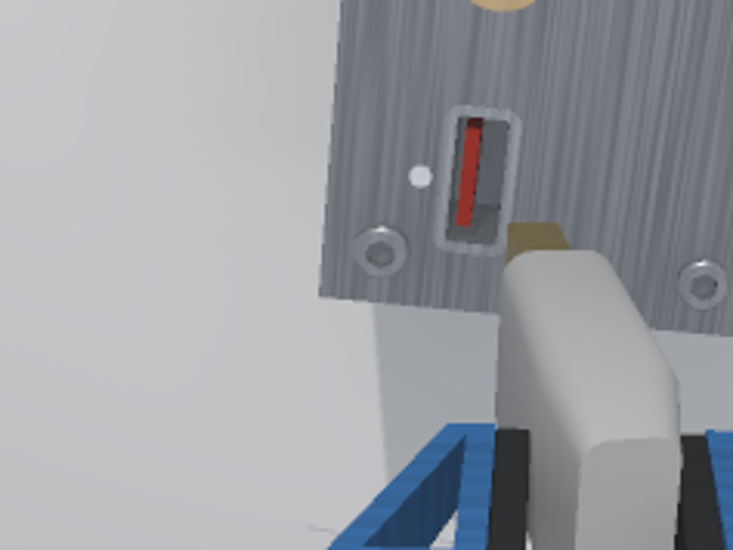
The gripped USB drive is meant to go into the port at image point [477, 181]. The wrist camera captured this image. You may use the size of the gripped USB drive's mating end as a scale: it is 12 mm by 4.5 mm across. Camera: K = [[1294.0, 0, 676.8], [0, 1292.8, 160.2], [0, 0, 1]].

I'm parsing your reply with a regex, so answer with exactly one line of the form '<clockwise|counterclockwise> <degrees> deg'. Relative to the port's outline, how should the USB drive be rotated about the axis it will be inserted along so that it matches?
clockwise 4 deg
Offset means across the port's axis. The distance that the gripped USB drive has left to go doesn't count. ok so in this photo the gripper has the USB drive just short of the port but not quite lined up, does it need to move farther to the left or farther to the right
farther to the left
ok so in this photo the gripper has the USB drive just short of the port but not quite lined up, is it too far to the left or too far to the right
too far to the right
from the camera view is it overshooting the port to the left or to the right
to the right
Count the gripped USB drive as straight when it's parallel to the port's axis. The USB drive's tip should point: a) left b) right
b
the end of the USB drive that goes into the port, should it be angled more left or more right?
right
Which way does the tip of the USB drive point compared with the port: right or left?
Left
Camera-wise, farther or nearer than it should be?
Farther
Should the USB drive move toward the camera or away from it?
toward
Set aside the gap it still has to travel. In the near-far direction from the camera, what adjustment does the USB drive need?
Move it nearer the camera.
